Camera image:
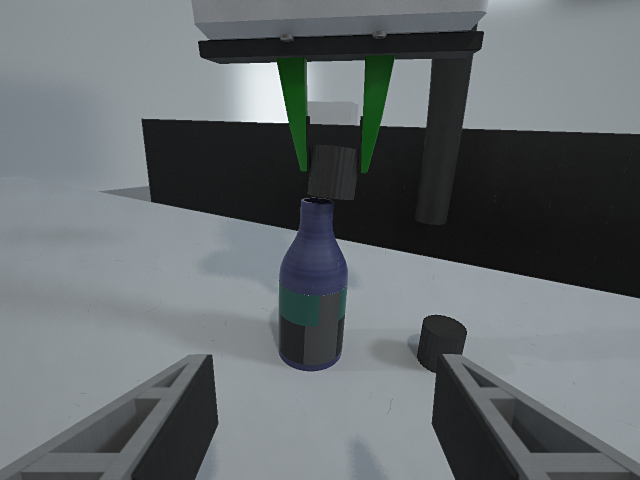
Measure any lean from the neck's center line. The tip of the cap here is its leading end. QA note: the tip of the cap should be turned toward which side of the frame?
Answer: Right
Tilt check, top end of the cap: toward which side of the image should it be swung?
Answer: Left
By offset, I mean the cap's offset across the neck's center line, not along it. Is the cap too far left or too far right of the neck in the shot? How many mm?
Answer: Right, 6 mm
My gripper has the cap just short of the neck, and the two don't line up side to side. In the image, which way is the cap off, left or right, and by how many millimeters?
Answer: Right, 6 mm
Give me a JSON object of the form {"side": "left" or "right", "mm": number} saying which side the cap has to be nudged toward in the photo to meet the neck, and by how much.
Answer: {"side": "left", "mm": 6}
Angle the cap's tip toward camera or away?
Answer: away
